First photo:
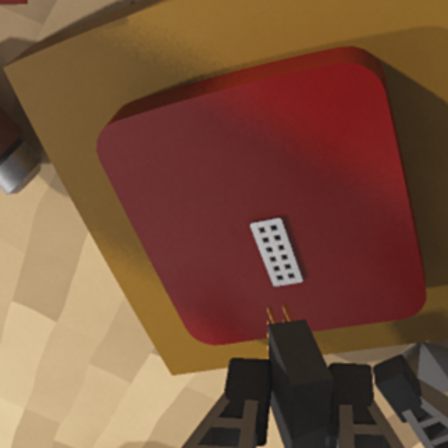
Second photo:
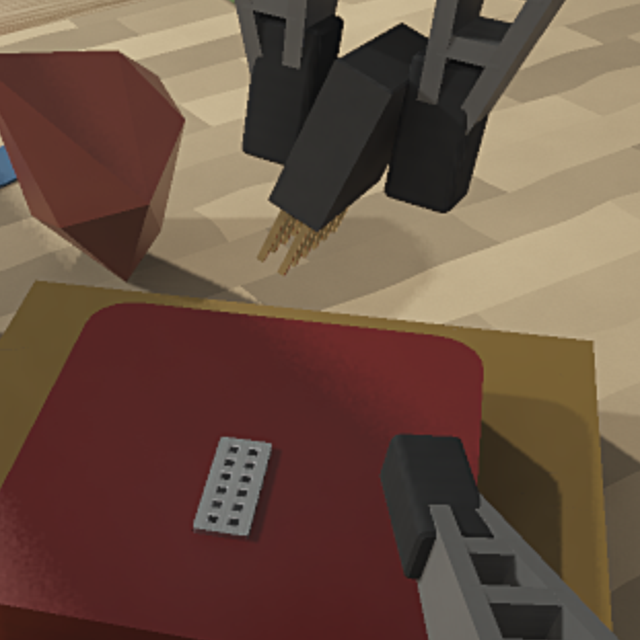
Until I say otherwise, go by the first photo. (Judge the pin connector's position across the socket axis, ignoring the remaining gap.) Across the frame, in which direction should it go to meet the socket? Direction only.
left
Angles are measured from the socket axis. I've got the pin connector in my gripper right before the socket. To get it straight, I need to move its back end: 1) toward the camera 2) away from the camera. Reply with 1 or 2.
2
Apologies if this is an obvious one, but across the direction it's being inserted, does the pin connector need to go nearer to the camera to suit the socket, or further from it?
further
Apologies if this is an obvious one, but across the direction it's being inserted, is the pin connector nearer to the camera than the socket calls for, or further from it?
nearer
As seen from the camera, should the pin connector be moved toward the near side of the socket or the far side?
far
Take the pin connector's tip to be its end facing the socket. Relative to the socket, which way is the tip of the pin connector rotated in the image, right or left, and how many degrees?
Left, 18 degrees
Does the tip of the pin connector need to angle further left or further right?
Further right
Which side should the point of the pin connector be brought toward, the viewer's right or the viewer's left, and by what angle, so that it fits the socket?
The viewer's right, 18°
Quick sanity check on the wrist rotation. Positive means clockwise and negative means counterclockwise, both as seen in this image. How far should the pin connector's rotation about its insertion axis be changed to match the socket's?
-18°
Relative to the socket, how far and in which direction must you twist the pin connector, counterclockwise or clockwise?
Twist it 18° counterclockwise.
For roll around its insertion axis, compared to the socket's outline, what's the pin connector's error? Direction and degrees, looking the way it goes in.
Clockwise 18°
